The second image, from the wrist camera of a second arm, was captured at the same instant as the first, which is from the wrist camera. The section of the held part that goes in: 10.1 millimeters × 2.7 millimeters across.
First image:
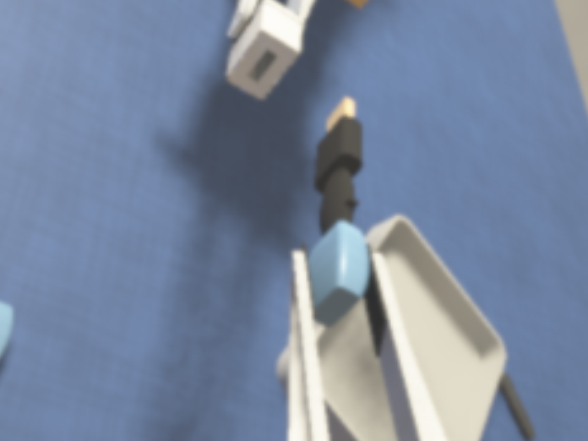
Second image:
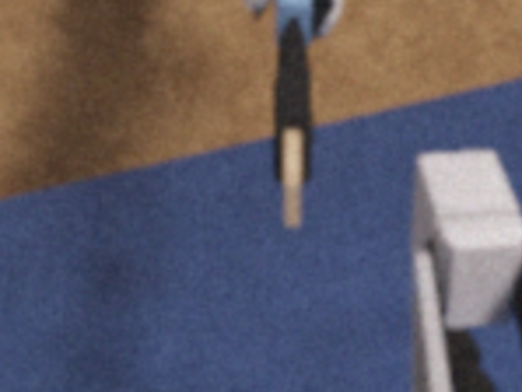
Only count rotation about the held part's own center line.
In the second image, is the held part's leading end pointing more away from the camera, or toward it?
toward
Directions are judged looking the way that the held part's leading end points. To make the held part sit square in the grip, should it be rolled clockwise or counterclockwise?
counterclockwise
